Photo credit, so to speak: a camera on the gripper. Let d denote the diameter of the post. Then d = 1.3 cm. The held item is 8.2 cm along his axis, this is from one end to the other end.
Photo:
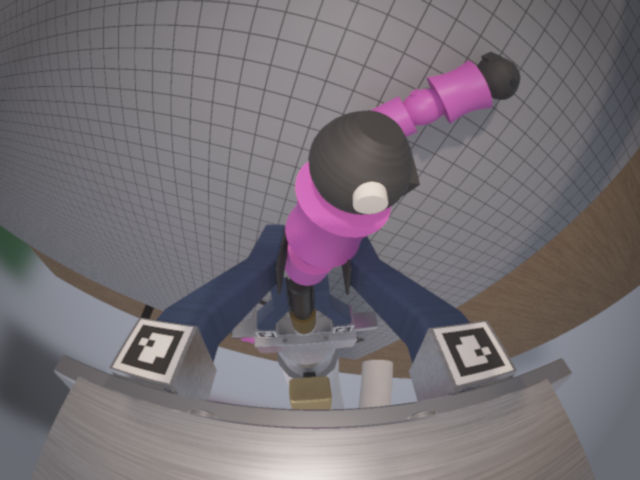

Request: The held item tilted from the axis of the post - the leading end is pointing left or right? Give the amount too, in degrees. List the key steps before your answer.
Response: Leading end at x=306, y=263
50 mm back along its center line: x=336, y=208
If it were straight, that would be at x=302, y=179
The difference has a component of 30.0 px right
At about 3.34 px/mm, that's 30.0 / 3.34 = 9.0 mm
Its rear end leans asin(9.0 / 50) = 10° that way, so its leading end points left
Final answer: 10° left
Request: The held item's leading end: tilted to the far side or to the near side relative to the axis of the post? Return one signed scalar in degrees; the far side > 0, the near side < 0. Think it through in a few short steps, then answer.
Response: Leading end at x=306, y=263
50 mm back along its center line: x=336, y=208
If it were straight, that would be at x=302, y=179
The difference has a component of 25.9 px to the near side
At about 2.3 px/mm, that's 25.9 / 2.3 = 11.3 mm
Its rear end leans asin(11.3 / 50) = 13° that way, so its leading end points to the far side
Final answer: 13
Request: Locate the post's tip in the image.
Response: x=299, y=283
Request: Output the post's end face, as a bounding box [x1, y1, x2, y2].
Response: [289, 274, 308, 291]
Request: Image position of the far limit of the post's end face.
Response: x=298, y=274
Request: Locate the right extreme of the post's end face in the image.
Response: x=308, y=282
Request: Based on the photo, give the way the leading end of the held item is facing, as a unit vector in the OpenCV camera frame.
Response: [-0.22, 0.40, 0.89]
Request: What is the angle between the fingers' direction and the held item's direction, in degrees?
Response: 53
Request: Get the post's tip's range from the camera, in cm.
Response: 13.6 cm
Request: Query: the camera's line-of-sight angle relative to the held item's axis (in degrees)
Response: 21
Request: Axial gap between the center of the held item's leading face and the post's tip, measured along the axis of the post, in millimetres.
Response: 19.7 mm
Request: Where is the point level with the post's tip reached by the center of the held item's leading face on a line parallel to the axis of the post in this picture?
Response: x=307, y=283
